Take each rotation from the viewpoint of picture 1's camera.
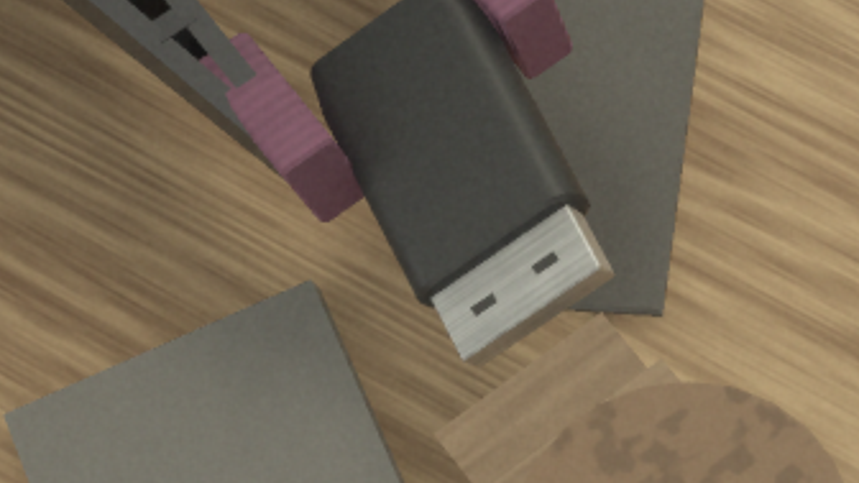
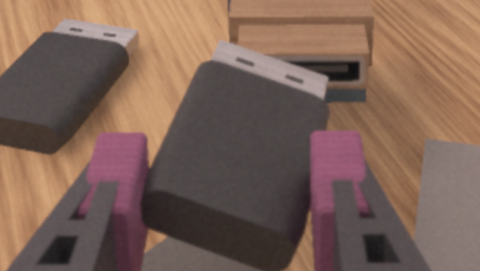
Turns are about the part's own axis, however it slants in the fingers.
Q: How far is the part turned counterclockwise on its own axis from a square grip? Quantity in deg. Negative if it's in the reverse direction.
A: 16
